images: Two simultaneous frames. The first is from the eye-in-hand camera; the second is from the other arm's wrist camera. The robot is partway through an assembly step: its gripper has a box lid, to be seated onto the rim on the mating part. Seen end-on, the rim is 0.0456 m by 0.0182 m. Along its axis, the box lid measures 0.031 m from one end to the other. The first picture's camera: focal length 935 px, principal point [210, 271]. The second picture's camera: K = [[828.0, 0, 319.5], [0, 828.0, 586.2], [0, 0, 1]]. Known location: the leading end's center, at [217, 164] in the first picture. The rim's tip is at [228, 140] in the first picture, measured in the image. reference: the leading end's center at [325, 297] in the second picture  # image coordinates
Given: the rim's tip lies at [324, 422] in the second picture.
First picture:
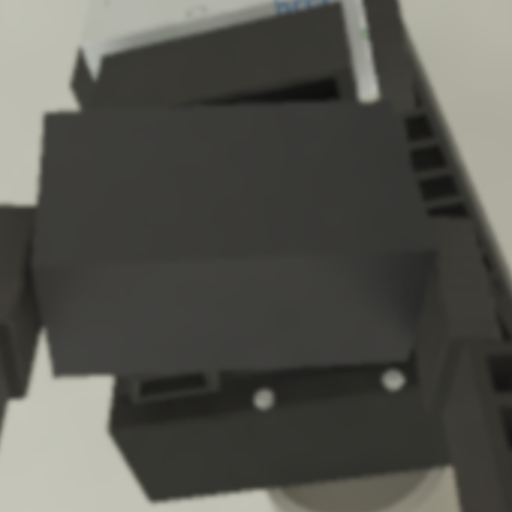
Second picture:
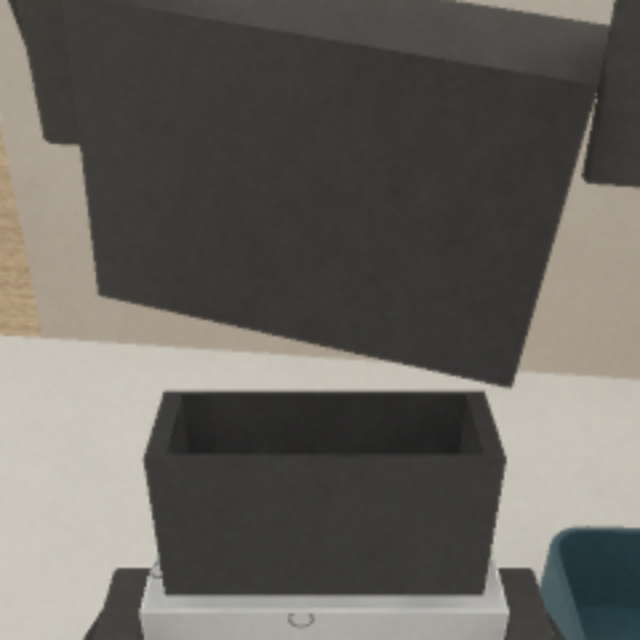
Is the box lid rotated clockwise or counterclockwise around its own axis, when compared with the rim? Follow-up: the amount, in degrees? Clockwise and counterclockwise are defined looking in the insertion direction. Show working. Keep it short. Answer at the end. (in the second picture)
Across its leading end, its midline runs from [139, 257] to [523, 340]
Matched to the rim, that would run from [123, 282] to [522, 312]
So it's rolled about 16° clockwise
So: 16 degrees clockwise

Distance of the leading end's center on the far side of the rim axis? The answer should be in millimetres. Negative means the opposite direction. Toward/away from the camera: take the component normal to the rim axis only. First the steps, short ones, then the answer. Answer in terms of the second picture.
The second picture: leading end at [325, 297], rim at [324, 422]
The first picture: leading end at [217, 164], rim at [228, 140]
Let g be the gap along the axis, d the offset away from the second picture's camera, and s the offset to the right in the second picture
s ≈ 0.0 mm
In the second picture it looks 15.6 mm out along the axis: 0.87 g + 0.49 d = 15.6
In the first picture it looks 3.8 mm out along the axis: 0.58 g - 0.78 d - 0.22 s = 3.8
Solving: g = 14.6 mm, d = 6.0 mm
So: 6.0

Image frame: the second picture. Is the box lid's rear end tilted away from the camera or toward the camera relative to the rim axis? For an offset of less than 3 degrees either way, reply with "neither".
toward

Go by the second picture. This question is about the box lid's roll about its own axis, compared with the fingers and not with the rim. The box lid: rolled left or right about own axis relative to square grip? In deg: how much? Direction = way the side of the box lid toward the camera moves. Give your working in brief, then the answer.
Across its leading end, its midline runs from [139, 257] to [523, 340]
Square in the fingers, that would run from [139, 257] to [523, 340]
So it's rolled about 0°
So: 0 degrees

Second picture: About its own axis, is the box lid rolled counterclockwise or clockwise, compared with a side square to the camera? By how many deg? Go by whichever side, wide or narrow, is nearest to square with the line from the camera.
14 degrees clockwise

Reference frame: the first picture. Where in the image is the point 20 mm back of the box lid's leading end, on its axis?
[227, 259]

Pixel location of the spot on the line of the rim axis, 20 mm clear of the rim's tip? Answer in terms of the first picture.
[225, 215]

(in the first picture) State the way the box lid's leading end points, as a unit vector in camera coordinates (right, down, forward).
[-0.07, -0.75, 0.66]

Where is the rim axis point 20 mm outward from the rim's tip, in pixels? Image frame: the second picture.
[325, 271]

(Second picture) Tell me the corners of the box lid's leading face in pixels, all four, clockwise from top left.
[98, 297], [175, 223], [533, 298], [511, 390]

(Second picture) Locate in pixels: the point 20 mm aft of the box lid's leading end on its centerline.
[340, 127]

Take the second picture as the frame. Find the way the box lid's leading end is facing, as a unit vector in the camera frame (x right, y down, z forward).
[-0.08, 0.69, 0.72]

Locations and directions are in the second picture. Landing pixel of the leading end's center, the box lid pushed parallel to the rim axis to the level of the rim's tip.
[324, 401]

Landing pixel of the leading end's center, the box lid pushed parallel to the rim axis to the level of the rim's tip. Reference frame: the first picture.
[219, 111]

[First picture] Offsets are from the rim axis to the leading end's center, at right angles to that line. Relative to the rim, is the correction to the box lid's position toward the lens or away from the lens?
Away from the lens

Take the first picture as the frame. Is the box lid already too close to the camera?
Yes
